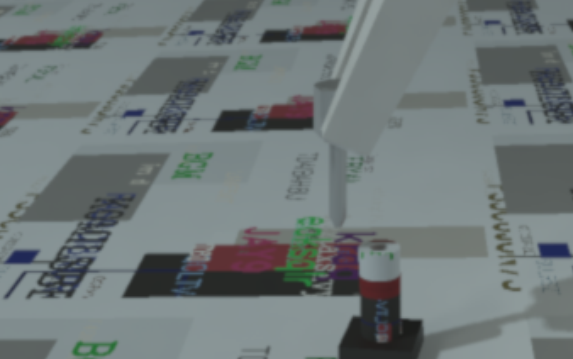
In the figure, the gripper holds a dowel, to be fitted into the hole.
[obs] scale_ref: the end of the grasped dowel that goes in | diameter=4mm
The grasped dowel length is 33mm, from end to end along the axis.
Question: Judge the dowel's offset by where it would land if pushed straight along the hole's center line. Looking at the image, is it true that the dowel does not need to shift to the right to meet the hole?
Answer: No
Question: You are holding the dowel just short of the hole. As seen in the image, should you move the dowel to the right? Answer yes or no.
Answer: Yes
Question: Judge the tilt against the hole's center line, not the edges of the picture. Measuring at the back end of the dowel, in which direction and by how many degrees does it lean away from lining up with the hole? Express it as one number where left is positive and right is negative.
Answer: -2°
